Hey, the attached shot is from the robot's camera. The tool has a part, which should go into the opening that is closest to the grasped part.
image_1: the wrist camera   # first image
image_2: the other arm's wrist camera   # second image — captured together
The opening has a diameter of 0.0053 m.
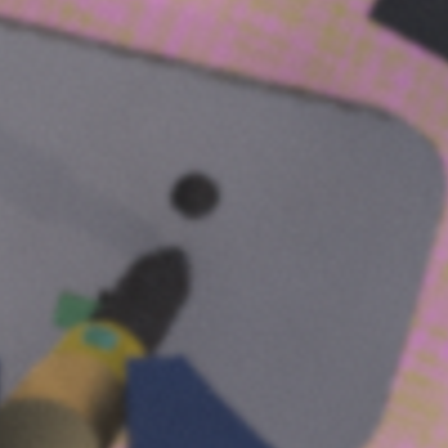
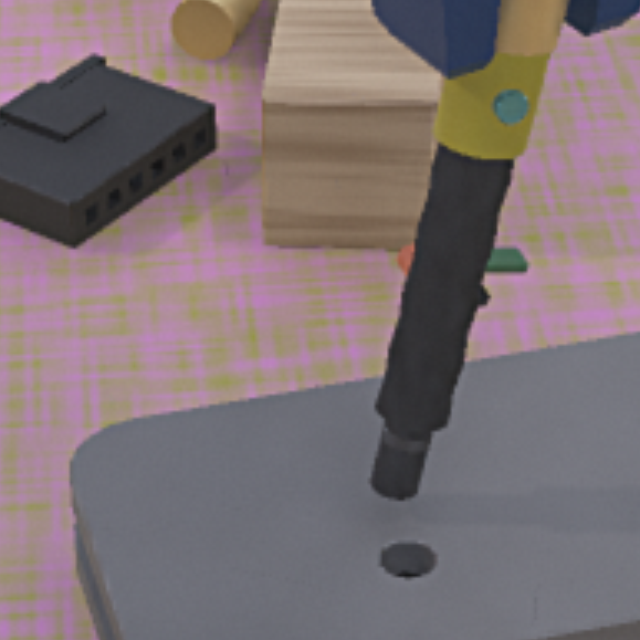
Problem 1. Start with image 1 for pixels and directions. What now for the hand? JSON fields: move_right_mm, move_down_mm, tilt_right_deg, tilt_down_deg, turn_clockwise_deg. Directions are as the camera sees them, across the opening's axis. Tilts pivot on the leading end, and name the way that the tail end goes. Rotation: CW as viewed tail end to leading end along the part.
{"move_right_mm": 2.7, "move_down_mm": -7.3, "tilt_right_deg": 13, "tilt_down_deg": -1, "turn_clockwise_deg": 0}
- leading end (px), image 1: [170, 265]
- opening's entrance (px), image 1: [195, 196]
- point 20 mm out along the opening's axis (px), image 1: [208, 236]
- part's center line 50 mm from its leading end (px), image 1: [61, 422]
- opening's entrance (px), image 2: [407, 558]
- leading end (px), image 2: [393, 487]
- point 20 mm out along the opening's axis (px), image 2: [414, 384]
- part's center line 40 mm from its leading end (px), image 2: [490, 97]
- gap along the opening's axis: 2.4 mm
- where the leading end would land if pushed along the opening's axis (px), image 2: [393, 507]
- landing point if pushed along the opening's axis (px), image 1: [169, 260]
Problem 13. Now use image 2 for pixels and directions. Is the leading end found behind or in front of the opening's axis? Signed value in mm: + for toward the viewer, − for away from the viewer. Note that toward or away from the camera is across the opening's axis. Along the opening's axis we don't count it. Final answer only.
-7.6
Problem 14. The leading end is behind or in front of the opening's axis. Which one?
behind
